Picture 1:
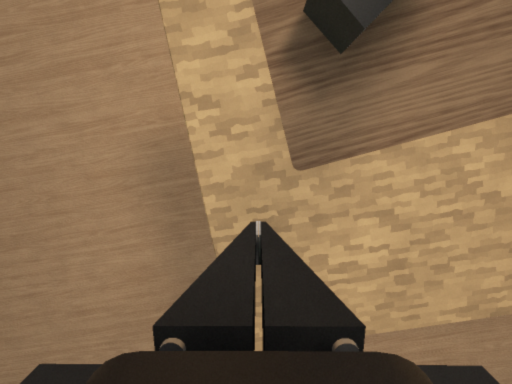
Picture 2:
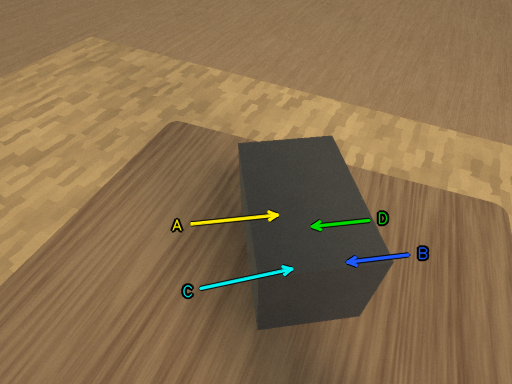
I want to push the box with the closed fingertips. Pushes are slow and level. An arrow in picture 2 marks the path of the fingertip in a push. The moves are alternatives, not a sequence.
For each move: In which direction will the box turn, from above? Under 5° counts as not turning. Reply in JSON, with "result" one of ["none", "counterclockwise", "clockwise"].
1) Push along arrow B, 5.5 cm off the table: {"result": "clockwise"}
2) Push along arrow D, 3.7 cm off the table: {"result": "none"}
